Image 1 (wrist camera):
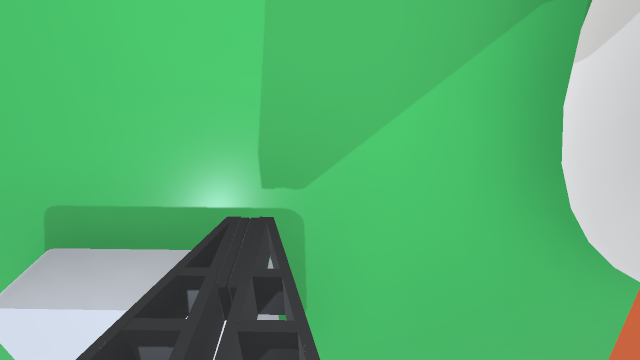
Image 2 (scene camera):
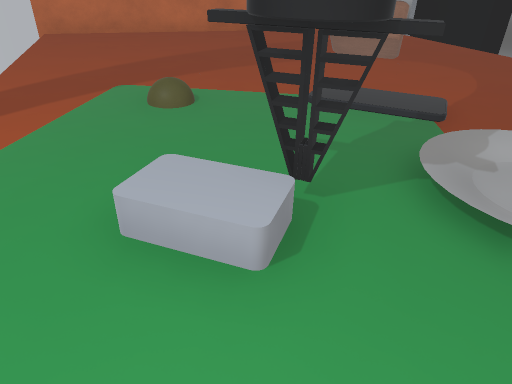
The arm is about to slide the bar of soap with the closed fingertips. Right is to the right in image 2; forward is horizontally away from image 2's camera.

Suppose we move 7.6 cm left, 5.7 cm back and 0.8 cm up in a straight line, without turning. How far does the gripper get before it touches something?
About 1.9 cm
